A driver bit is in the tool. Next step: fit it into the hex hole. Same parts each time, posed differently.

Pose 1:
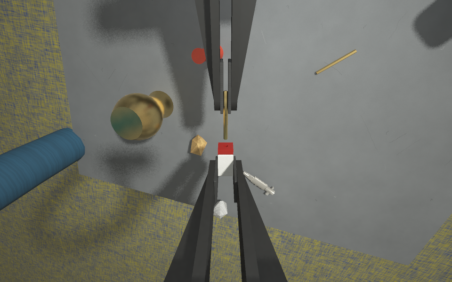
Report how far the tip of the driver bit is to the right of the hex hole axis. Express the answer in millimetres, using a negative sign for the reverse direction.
0.0

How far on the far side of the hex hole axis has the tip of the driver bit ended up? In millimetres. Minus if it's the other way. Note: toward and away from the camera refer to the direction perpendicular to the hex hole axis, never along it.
0.0

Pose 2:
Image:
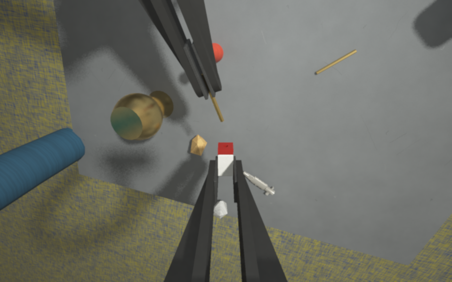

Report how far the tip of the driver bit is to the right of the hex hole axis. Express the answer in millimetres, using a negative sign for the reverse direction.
-2.7

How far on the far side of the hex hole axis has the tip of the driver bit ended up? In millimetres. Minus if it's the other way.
-1.5

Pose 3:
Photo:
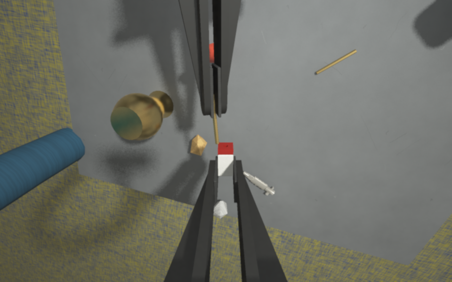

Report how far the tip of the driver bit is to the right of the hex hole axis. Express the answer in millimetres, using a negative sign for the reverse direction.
-7.1

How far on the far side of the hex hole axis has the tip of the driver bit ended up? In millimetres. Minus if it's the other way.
-2.1

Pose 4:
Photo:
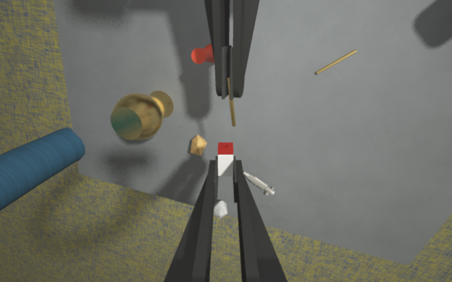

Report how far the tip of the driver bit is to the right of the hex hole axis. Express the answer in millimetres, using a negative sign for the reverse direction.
7.2

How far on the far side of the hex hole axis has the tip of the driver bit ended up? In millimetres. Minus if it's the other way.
7.6

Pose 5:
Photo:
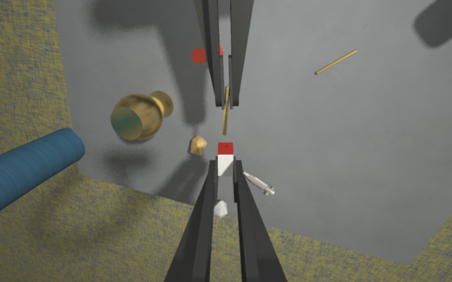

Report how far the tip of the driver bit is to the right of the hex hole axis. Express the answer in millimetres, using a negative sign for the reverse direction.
-0.7

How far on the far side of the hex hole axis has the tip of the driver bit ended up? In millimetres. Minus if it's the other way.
4.0

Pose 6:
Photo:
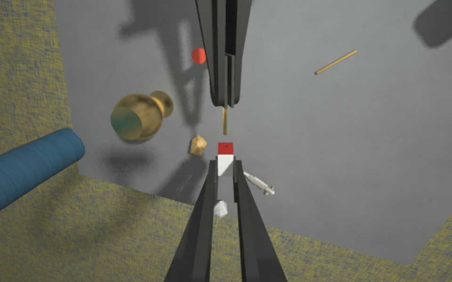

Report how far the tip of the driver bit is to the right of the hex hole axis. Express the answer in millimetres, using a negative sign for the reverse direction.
-0.3

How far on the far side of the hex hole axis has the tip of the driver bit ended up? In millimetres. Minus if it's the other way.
0.0

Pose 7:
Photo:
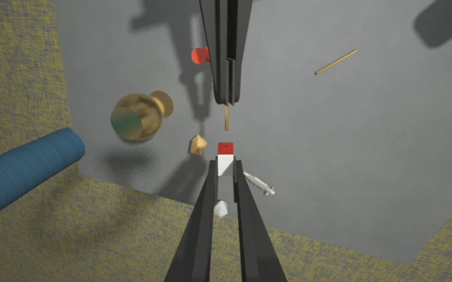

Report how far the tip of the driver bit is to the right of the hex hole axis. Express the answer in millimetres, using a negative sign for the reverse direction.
1.1

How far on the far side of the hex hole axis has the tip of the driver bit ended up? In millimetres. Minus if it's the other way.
19.7

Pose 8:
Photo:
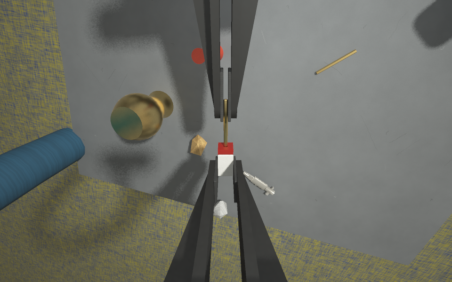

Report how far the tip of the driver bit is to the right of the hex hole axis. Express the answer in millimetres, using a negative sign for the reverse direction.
0.0

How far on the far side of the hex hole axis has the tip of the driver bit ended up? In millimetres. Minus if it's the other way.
0.0
